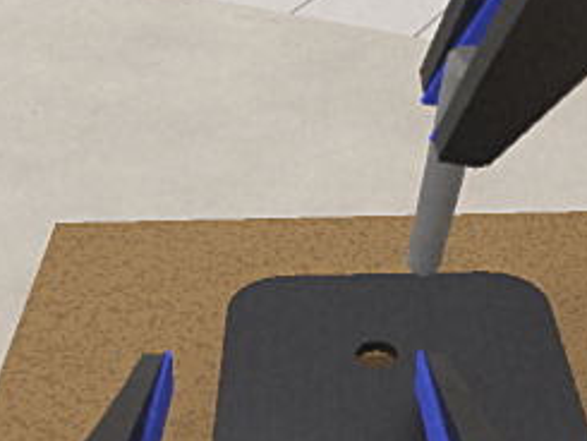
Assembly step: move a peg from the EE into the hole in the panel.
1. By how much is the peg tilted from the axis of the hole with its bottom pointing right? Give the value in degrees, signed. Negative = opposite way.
-4.8
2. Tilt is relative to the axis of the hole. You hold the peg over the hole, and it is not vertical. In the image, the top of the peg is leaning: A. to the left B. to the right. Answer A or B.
B
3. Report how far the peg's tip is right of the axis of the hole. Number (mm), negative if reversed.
+8
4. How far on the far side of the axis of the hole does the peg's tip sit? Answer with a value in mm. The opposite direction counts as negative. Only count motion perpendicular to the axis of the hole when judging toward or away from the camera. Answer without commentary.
+1
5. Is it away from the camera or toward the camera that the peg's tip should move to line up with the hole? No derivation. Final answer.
toward
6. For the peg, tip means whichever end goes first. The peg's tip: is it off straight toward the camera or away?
Away, by 21.4°.
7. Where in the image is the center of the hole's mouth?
[376, 354]
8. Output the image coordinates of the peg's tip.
[423, 260]
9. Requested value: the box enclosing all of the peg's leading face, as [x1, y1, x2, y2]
[406, 246, 441, 275]
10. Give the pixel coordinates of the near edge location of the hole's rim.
[375, 368]
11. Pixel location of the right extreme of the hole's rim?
[398, 355]
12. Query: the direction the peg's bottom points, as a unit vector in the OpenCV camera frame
[-0.01, 0.46, 0.89]
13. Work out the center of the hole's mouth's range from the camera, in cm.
17.9 cm
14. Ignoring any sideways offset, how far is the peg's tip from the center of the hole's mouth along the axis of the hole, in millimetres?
21 mm
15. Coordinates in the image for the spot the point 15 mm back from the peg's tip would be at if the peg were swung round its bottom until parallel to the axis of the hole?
[428, 184]
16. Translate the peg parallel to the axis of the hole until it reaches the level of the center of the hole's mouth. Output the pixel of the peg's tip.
[417, 352]
